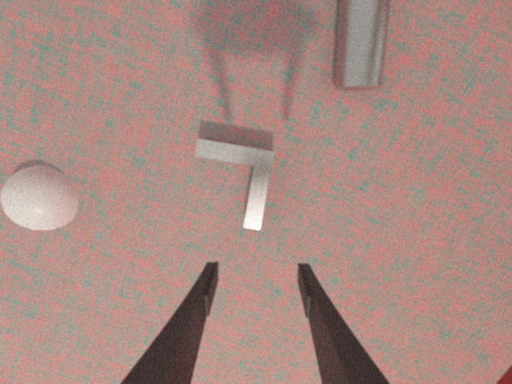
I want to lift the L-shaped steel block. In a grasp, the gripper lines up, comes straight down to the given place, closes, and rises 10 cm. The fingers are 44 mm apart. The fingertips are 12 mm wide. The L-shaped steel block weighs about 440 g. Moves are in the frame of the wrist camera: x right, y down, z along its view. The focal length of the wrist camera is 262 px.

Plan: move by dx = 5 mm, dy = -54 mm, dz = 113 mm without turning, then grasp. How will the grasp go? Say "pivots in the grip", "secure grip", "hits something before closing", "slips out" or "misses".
secure grip

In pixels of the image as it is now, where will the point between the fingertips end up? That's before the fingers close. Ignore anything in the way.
(262, 182)

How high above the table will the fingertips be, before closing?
13 mm

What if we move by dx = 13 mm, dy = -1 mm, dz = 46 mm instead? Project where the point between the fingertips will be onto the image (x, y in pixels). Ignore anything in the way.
(275, 250)

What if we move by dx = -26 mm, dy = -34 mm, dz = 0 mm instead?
(212, 209)

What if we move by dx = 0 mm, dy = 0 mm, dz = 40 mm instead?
(257, 254)

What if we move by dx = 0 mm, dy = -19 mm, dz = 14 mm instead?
(257, 233)

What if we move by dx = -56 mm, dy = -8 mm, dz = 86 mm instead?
(193, 232)

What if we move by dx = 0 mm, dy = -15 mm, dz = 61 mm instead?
(257, 229)

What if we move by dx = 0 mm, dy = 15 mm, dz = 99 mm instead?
(257, 255)

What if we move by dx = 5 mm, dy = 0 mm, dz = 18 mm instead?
(265, 262)
